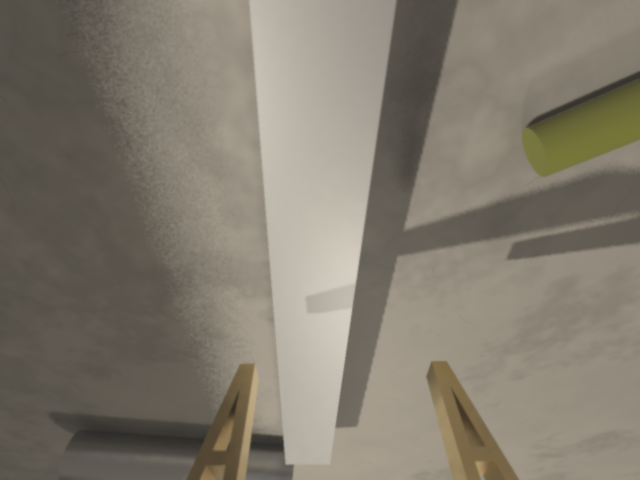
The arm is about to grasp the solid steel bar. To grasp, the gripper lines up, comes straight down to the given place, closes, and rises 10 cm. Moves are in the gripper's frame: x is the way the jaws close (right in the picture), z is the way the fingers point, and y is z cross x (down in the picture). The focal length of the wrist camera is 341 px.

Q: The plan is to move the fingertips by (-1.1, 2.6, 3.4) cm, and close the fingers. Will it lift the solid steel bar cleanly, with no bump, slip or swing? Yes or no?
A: Yes

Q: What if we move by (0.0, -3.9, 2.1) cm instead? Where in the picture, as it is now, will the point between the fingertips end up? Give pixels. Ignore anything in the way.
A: (342, 237)

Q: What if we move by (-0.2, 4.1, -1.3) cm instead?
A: (337, 460)
